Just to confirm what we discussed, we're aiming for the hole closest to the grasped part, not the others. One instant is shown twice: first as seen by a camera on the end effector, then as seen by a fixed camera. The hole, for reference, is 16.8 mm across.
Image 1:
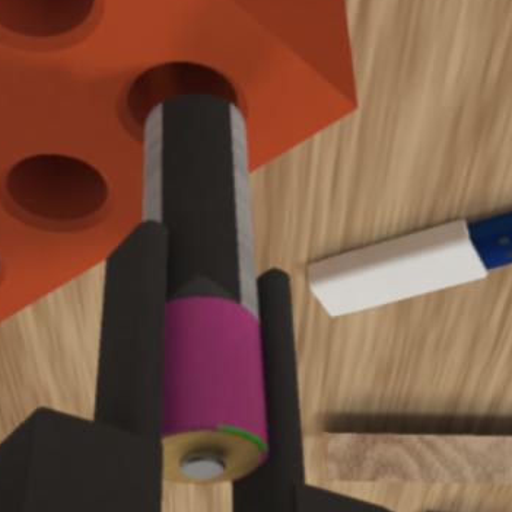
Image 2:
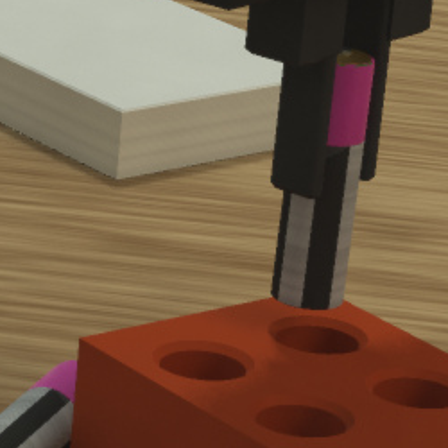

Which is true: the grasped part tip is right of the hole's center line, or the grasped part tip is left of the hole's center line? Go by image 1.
Right
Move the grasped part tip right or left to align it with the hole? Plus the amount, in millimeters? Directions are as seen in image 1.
Left, 2.0 mm
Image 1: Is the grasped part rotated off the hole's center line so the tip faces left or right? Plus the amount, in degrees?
Left, 3 degrees
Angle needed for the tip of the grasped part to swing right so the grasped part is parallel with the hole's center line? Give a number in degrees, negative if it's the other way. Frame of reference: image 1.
3
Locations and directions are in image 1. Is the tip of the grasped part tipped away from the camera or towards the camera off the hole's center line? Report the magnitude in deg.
Towards, 1 degree
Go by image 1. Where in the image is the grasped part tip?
x=195, y=127
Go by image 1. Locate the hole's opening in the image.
x=182, y=110
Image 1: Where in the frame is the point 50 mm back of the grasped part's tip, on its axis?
x=202, y=458
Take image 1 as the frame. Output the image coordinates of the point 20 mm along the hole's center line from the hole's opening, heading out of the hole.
x=176, y=213
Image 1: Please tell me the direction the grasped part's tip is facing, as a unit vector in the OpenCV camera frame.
[-0.02, -0.73, 0.68]
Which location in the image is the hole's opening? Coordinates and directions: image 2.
x=317, y=334
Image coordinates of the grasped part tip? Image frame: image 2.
x=306, y=298
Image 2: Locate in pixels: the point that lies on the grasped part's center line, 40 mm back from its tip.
x=331, y=104
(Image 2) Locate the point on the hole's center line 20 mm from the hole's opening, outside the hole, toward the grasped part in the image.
x=328, y=239
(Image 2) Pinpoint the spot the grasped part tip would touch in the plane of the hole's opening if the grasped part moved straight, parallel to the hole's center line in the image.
x=303, y=328
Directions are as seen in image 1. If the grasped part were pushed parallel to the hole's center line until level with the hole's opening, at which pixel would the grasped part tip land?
x=196, y=96
